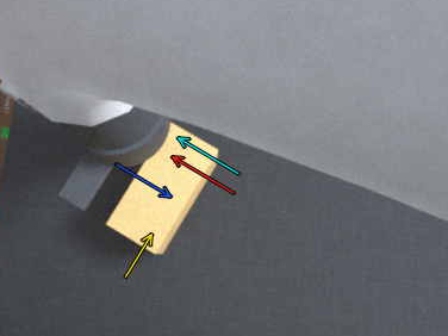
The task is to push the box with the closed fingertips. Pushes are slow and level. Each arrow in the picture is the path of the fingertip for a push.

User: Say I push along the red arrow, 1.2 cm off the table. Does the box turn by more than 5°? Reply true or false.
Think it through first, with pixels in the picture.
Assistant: The push goes from (233, 193) to (172, 157).
In the picture, it goes mostly left.
The center of mass is at (166, 192).
The push's line passes above the center of mass.
Pushing left, above the center of mass, turns it counterclockwise.
Answer: true
